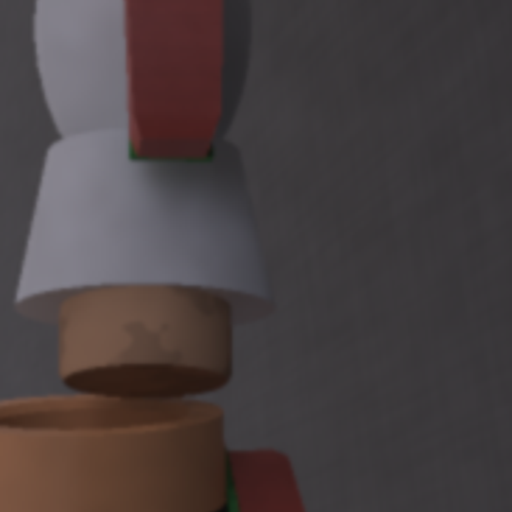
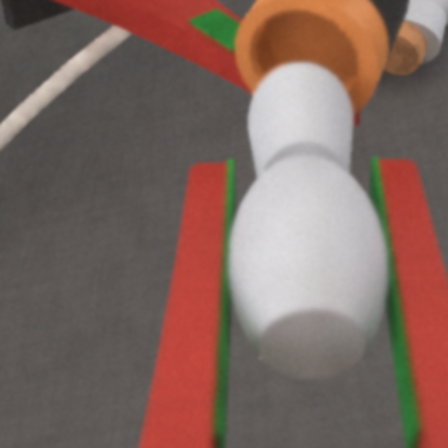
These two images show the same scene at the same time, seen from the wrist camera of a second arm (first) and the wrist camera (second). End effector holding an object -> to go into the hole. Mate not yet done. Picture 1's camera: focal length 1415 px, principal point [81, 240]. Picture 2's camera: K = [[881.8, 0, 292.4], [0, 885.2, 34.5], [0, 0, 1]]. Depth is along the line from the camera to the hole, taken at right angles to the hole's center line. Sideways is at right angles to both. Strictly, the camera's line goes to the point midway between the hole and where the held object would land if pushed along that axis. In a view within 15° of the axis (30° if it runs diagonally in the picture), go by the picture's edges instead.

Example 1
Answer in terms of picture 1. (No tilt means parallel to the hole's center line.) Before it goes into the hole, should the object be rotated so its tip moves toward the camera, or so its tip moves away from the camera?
It should be rotated so its tip moves away from the camera.
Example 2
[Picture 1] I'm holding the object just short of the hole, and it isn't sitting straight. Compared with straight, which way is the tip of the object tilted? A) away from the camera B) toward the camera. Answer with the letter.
B
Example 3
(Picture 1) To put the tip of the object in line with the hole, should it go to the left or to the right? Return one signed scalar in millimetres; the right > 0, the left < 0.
-4.9
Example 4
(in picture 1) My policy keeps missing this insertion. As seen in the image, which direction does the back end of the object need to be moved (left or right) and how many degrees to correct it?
Left, 2 degrees
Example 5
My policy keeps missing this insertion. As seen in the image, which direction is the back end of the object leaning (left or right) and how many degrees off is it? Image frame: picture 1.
Right, 2 degrees
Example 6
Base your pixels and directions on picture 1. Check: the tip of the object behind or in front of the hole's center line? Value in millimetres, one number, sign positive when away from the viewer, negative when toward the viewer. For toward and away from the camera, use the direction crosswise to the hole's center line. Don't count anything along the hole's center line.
+0.1
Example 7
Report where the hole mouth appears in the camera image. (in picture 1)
[84, 413]
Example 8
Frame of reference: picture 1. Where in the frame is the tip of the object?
[145, 382]
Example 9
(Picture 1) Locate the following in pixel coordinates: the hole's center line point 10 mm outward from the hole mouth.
[81, 287]
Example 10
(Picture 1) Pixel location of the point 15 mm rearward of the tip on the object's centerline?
[144, 204]
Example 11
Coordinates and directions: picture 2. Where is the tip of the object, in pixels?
[299, 97]
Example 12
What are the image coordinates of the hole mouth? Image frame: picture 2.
[304, 62]
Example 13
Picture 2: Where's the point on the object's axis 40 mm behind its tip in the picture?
[310, 318]
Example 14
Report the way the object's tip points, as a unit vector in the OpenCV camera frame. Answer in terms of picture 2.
[-0.03, -0.55, 0.84]
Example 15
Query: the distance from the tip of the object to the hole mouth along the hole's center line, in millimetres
2.3 mm
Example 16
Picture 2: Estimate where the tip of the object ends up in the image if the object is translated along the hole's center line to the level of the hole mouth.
[303, 89]
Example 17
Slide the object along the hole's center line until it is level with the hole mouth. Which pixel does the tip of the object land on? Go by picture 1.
[146, 411]
